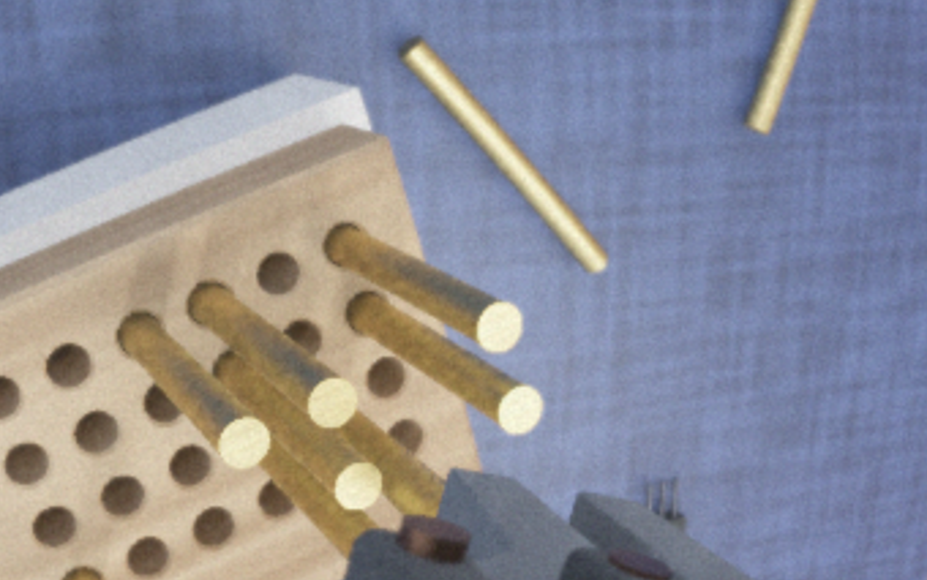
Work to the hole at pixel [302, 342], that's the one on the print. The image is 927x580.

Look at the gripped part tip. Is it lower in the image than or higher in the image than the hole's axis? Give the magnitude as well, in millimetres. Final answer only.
5.5 mm lower
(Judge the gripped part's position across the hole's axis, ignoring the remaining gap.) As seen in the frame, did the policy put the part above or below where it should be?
Below
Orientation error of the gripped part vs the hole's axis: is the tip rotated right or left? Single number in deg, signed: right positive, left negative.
10
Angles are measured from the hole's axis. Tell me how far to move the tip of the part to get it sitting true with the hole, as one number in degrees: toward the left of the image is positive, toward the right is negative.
10°
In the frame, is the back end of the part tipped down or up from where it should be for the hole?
up
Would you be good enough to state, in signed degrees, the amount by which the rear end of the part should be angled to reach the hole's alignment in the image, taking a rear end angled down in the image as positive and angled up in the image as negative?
+7°
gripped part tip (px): (396, 474)
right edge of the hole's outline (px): (323, 341)
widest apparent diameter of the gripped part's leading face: 48 px
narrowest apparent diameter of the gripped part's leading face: 44 px
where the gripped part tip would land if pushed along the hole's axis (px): (284, 378)
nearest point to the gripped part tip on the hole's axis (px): (419, 430)
